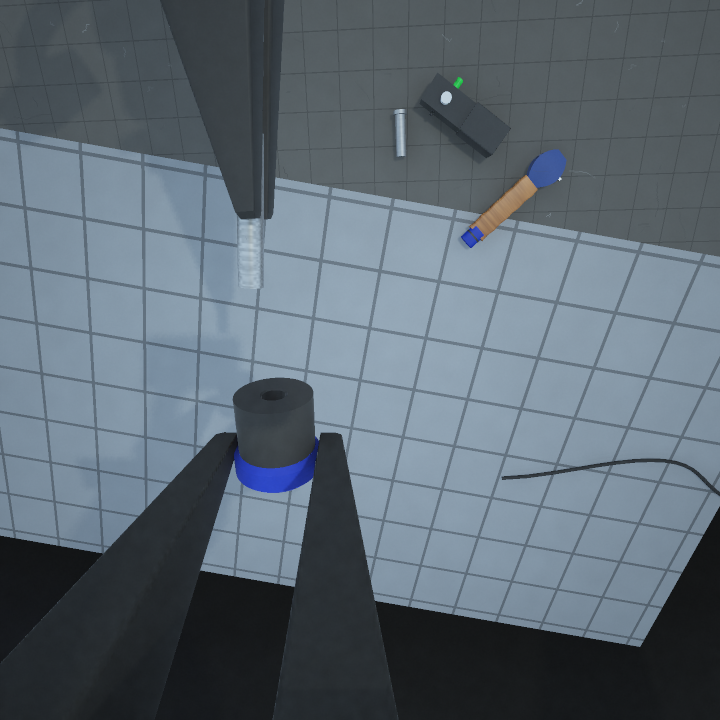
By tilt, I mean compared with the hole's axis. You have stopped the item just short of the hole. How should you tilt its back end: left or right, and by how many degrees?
Left, 4.5°
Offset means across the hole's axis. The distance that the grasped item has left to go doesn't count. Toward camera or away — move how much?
1.0 mm toward the camera.
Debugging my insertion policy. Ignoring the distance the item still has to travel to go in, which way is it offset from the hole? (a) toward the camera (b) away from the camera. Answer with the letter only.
b
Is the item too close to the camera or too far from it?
Too far
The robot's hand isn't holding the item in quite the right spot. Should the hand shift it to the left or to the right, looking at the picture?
It should shift it to the right.
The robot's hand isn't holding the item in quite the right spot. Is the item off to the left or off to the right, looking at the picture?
It's off to the left.
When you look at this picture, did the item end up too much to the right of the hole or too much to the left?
left
